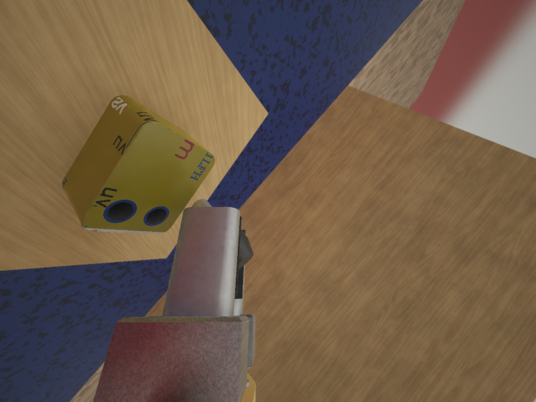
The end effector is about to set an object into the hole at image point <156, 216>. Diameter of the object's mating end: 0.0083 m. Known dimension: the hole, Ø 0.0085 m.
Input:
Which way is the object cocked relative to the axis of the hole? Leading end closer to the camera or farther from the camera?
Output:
closer

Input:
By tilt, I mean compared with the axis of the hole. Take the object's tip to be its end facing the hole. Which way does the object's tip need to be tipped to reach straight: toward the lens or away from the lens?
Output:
Away from the lens, by 6°.

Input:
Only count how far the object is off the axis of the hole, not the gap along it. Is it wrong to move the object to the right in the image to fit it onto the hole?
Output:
Yes

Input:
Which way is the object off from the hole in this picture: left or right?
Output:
right

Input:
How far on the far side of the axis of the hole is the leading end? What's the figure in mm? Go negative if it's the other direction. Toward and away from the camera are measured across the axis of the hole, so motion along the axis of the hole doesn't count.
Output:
+5.4

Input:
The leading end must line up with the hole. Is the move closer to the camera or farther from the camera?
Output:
closer
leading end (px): (197, 203)
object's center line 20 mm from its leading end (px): (221, 233)
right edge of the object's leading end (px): (203, 200)
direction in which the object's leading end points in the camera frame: [-0.66, -0.67, 0.35]
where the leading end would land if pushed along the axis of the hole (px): (193, 199)
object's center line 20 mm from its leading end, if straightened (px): (222, 229)
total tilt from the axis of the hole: 7°
